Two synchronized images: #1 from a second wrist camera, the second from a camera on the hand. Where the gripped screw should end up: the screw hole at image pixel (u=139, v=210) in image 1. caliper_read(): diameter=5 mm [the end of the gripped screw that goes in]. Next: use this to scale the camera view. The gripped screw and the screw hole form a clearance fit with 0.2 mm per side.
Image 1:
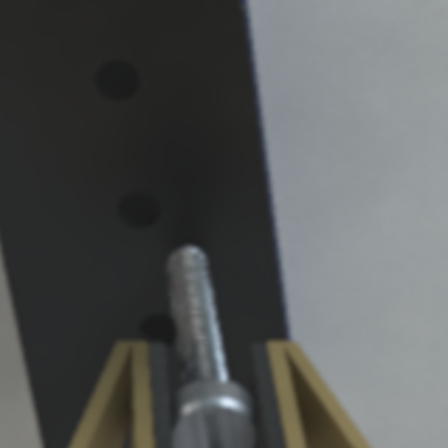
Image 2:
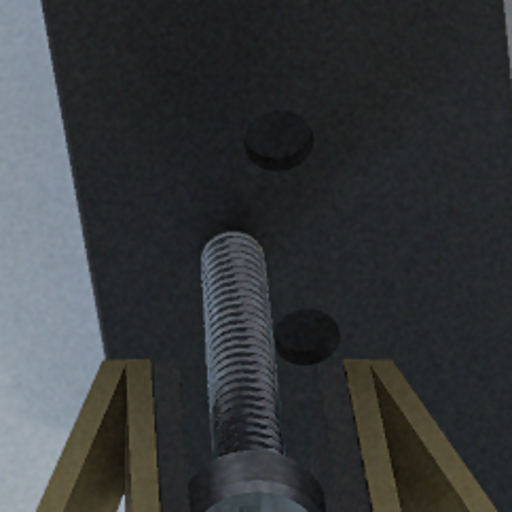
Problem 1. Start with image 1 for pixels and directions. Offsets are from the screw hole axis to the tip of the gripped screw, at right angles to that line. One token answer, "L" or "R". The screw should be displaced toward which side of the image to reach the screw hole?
L
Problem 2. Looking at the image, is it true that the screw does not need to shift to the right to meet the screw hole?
Yes
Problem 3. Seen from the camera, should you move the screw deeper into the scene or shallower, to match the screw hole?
Shallower
